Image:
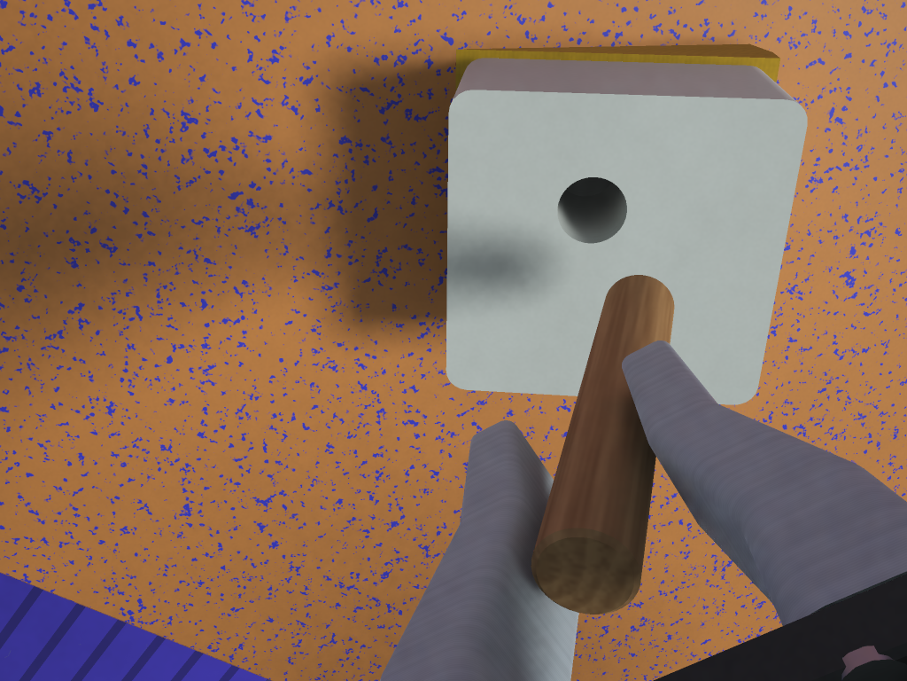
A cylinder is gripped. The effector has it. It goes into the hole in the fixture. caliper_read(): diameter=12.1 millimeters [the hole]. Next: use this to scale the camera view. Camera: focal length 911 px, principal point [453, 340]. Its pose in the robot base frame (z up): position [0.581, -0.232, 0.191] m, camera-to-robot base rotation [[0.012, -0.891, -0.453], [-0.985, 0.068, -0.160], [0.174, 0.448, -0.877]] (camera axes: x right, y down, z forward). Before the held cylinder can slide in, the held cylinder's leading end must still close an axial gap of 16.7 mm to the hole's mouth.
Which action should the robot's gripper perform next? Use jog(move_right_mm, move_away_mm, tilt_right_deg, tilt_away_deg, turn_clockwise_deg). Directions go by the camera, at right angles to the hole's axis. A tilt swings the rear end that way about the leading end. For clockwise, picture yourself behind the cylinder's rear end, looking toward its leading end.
jog(-5.0, -11.7, 10, 2, 0)
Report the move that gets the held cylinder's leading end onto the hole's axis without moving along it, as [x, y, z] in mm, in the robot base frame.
[10.1, 7.5, -2.0]
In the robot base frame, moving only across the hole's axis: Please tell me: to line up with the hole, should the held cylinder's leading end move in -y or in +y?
+y
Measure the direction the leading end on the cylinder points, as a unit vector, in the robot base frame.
[0.02, -0.42, -0.91]
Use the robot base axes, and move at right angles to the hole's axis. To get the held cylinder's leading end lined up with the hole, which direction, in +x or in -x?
+x
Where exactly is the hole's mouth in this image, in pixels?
[592, 210]
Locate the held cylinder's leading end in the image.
[639, 304]
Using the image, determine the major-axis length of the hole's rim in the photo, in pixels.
70 px
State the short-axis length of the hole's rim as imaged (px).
65 px
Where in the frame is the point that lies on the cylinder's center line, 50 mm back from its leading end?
[603, 483]
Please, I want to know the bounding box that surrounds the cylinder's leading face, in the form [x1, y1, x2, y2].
[608, 276, 670, 332]
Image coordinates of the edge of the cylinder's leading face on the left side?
[609, 308]
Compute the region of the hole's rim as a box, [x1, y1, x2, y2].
[557, 177, 627, 243]
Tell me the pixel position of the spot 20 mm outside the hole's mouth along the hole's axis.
[597, 252]
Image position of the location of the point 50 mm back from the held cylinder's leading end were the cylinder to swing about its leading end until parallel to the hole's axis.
[678, 486]
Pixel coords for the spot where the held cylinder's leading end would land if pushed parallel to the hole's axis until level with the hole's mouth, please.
[631, 266]
